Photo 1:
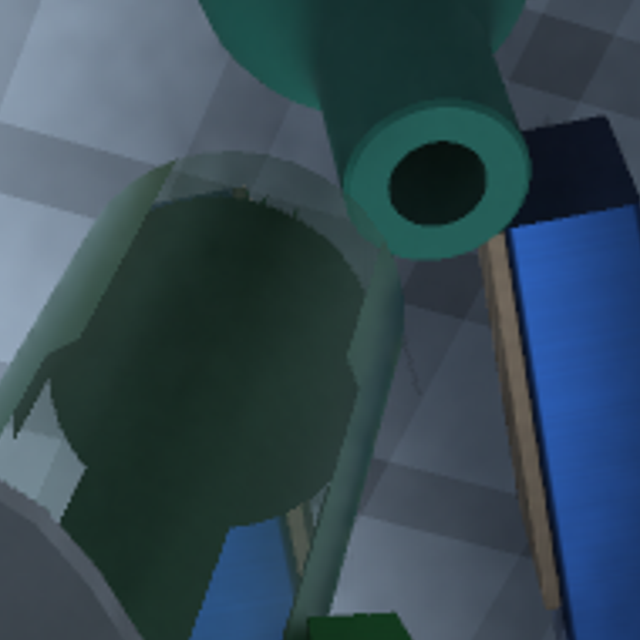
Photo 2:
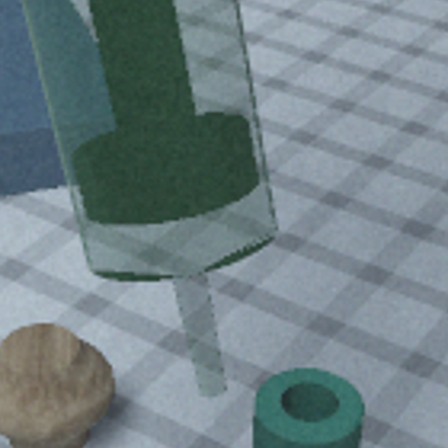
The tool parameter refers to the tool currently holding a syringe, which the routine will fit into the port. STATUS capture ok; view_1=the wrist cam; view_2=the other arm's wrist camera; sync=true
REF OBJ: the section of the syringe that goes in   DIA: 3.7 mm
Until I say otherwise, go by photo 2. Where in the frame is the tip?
(213, 391)

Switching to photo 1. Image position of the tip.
(276, 216)

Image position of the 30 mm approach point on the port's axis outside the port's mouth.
(520, 458)

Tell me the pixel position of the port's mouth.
(437, 184)

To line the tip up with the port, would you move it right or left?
Right

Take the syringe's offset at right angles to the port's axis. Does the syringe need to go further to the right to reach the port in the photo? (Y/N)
Y

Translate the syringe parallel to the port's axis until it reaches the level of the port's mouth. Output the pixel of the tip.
(275, 211)

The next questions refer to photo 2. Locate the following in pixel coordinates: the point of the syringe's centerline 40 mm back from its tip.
(136, 23)

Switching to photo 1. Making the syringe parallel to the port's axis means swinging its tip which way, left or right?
Left

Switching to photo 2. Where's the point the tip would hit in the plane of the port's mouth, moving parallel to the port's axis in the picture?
(213, 395)

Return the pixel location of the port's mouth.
(309, 401)

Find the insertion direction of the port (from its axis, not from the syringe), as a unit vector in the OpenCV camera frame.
[-0.04, 0.77, 0.63]

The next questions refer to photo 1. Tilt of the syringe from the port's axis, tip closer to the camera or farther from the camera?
Farther

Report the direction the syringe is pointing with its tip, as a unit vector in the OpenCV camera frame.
[0.22, -0.44, 0.87]

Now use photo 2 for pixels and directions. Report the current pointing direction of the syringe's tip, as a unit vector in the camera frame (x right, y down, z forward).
[0.17, 0.90, 0.40]
